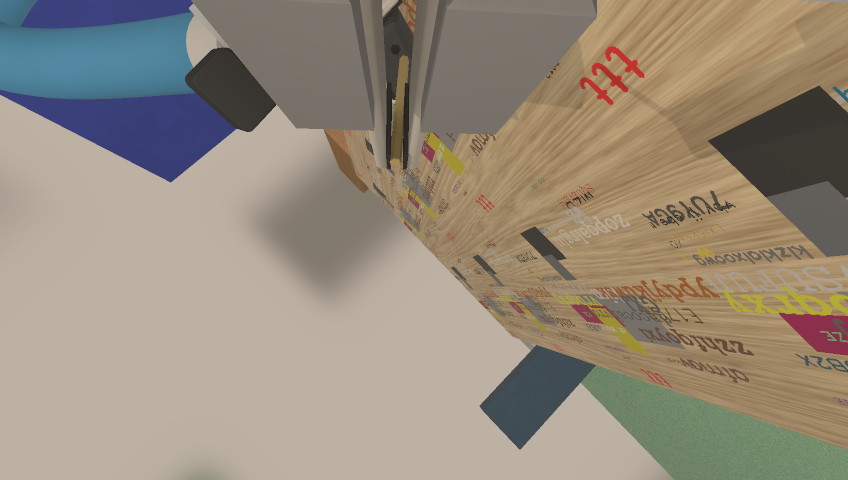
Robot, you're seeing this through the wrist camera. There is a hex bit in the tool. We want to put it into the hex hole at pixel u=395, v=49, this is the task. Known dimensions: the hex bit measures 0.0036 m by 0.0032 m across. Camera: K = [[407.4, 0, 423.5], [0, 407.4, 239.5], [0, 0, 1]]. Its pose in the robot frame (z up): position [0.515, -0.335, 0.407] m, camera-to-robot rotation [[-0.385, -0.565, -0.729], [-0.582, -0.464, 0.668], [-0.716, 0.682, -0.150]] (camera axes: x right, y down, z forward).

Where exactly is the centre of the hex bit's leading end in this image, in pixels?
(404, 59)
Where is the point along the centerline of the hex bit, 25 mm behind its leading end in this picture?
(400, 98)
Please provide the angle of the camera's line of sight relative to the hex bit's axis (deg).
29°
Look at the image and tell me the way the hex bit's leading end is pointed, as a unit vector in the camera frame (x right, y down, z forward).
[0.02, -0.80, 0.60]
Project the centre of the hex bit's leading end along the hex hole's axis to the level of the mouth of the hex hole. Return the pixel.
(404, 46)
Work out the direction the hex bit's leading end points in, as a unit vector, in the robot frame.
[0.00, 0.76, -0.65]
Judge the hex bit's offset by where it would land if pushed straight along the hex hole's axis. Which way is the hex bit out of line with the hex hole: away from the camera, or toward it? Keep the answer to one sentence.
It is out of line toward the camera.
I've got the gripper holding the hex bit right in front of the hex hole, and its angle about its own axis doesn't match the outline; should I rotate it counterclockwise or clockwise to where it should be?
Rotate it 16° counterclockwise.
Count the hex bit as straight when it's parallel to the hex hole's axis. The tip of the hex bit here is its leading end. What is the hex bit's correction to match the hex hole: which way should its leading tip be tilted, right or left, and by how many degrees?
Left, 3 degrees
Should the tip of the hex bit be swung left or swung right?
It should be swung left.
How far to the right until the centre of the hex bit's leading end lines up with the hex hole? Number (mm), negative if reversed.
-3
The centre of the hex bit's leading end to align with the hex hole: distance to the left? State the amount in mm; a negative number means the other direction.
3
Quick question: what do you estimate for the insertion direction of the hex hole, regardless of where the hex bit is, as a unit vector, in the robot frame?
[0.00, 0.80, -0.60]
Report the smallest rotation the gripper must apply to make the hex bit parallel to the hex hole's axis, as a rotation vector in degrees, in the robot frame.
[3, 0, 0]
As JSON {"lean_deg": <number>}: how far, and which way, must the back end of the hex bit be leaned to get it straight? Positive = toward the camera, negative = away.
{"lean_deg": 2}
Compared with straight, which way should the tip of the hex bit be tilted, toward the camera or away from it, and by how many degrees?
Away from the camera, 2°
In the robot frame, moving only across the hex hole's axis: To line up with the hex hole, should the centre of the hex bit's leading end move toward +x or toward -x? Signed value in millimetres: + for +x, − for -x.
0
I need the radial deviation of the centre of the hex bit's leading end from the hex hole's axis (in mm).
4 mm
